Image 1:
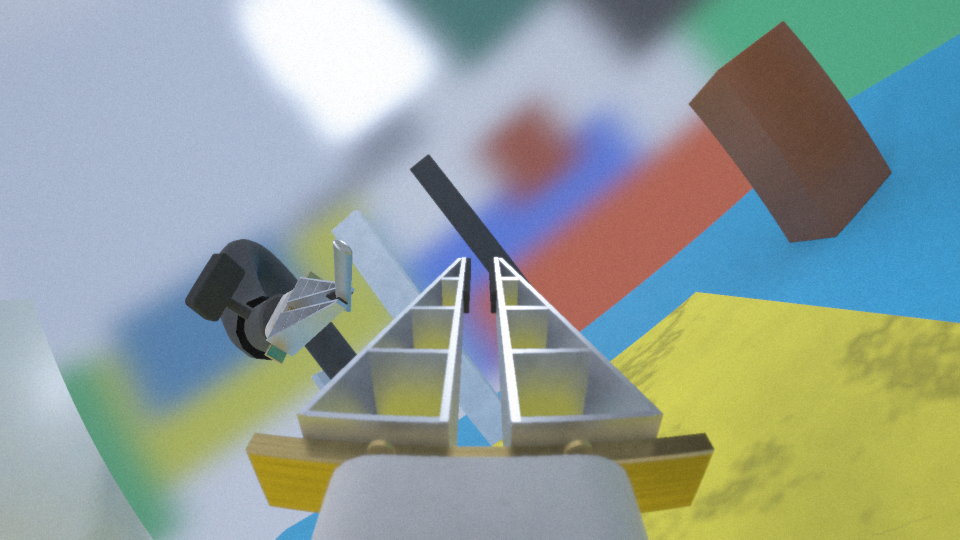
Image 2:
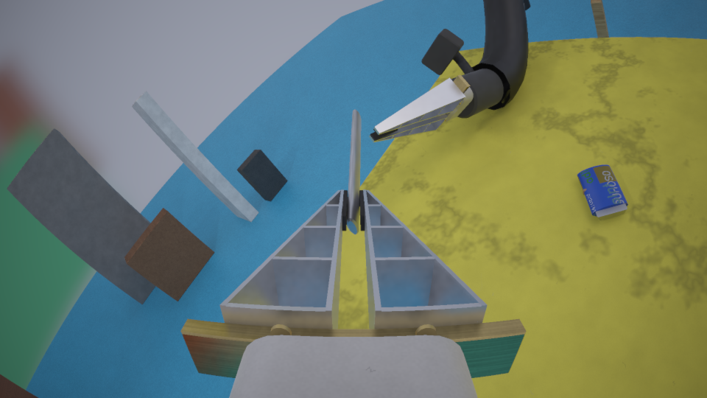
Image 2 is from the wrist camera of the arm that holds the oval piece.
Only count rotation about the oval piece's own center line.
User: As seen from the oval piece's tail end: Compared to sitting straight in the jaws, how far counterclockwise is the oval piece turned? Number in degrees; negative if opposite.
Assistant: 14
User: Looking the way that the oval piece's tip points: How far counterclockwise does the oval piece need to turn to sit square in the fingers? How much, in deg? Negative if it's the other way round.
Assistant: -14
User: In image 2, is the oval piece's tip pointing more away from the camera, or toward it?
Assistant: away
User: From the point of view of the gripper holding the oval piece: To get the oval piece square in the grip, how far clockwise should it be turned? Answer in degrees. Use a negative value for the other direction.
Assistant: 14
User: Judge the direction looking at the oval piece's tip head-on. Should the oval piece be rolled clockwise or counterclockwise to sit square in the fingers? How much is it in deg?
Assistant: 14° counterclockwise
